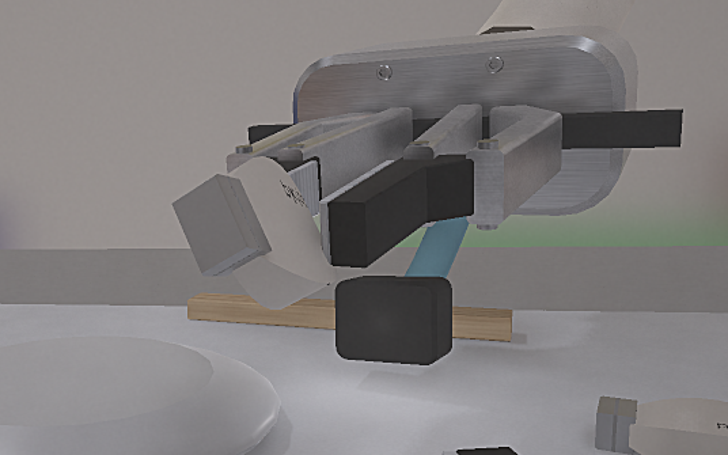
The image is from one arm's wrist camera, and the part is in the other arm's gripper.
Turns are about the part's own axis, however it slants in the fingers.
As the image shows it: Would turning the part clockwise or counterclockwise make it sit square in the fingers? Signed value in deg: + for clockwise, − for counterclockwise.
31

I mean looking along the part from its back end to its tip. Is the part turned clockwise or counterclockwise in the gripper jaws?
Clockwise
